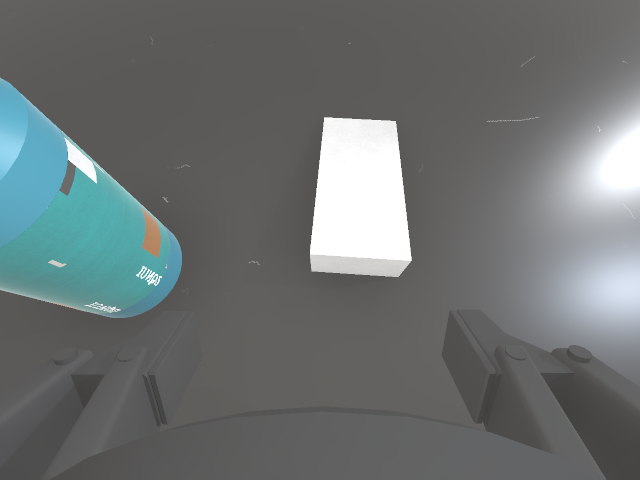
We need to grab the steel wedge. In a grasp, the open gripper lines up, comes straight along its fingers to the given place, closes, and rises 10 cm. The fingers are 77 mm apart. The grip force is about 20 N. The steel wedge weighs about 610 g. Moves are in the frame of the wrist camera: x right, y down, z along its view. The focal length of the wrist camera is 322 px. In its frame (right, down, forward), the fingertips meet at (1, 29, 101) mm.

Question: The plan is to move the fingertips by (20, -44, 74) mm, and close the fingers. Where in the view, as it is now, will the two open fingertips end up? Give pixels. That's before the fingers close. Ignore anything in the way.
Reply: (286, 212) and (428, 211)

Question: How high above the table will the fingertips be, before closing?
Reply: 14 mm

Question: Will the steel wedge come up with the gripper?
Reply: Yes
